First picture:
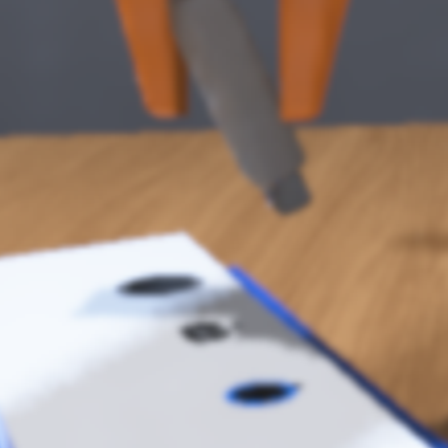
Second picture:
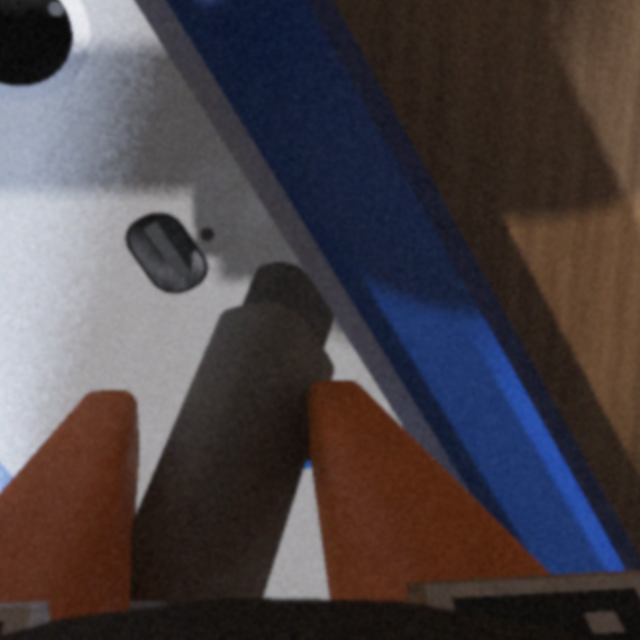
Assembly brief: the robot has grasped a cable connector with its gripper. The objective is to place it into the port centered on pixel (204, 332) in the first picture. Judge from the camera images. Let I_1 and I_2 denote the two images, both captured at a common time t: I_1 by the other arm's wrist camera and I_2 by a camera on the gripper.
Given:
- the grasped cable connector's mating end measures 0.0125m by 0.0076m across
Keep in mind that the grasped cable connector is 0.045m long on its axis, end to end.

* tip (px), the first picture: [291, 201]
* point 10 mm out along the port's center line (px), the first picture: [198, 284]
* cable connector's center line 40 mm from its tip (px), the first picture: [201, 14]
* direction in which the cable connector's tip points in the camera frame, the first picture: [0.36, 0.70, 0.62]
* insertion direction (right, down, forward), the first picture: [0.05, 0.89, 0.45]
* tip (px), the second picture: [294, 295]
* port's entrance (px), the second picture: [167, 253]
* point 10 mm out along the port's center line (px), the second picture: [161, 290]
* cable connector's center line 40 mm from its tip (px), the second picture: [189, 583]
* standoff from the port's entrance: 24.6 mm
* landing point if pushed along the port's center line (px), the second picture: [291, 203]
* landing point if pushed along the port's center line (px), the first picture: [300, 319]

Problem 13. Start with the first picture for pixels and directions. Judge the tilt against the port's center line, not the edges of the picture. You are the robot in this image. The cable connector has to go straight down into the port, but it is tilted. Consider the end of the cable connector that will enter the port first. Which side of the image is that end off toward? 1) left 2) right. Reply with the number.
2

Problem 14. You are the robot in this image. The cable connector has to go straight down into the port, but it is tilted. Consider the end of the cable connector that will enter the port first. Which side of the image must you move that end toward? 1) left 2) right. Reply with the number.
1

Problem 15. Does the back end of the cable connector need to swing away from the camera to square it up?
Yes

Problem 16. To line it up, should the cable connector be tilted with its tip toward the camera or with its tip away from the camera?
Tilt it 12.4° with its tip toward the camera.

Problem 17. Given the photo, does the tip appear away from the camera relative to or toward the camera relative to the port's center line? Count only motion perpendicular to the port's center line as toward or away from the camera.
away

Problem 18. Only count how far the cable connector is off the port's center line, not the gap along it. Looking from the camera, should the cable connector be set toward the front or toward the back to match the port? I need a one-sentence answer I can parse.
It should be set toward the front.

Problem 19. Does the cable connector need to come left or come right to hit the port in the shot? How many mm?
Left, 19.9 mm

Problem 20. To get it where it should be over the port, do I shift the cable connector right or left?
left

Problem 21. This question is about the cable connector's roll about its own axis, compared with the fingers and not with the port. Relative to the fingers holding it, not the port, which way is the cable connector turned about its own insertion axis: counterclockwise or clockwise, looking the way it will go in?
Counterclockwise

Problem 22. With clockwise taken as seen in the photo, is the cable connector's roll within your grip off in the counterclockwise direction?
Yes

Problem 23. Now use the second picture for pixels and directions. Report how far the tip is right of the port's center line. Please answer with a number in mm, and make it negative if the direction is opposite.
17.7

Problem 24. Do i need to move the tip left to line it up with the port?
yes

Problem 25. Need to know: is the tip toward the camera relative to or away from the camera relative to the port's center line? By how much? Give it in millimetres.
toward, 9.7 mm

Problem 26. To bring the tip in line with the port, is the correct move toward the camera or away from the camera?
away
